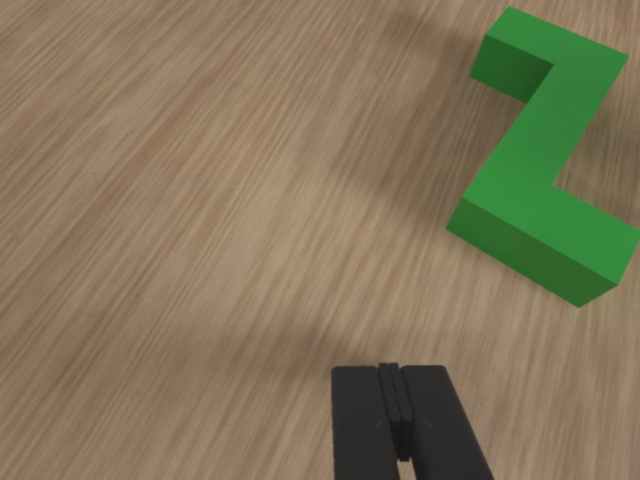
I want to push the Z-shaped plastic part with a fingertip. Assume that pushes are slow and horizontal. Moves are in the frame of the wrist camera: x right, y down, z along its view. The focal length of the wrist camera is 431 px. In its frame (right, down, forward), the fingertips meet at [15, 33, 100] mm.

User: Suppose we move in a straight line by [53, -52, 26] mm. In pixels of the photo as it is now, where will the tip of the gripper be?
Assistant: [556, 172]

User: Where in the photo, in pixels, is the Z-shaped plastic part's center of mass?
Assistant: [539, 140]

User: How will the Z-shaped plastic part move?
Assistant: It slides, and turns counterclockwise by about 20° (seen from above).
